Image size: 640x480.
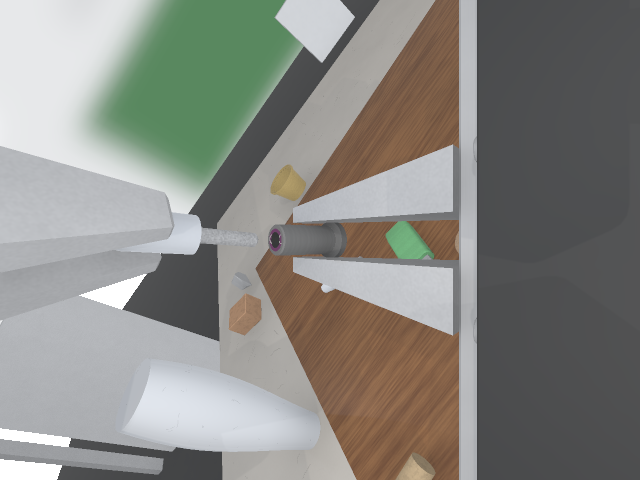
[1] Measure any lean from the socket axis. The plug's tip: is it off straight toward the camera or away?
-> Away, by 2°.
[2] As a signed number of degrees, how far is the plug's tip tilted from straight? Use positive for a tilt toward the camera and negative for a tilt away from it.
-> -2°
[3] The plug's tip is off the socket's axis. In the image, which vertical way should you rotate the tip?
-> Up
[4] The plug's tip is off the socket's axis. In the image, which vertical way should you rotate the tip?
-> Up
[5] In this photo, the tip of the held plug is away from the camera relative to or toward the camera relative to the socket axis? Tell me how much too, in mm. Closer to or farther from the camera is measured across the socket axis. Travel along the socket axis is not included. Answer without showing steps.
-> 3 mm away
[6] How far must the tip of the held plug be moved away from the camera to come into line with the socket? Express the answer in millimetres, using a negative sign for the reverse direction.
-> -3
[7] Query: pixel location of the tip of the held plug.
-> (255, 240)
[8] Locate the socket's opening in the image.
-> (275, 240)
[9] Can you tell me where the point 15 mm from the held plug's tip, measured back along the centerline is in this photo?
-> (204, 235)
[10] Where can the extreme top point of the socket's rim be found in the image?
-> (275, 231)
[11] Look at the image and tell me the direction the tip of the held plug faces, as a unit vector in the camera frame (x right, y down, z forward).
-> [0.74, 0.08, 0.67]
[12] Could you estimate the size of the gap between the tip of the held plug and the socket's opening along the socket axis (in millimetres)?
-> 4
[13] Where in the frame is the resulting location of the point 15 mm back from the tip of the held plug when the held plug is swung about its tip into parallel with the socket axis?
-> (203, 240)
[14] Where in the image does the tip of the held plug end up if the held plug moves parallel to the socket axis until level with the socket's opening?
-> (269, 240)
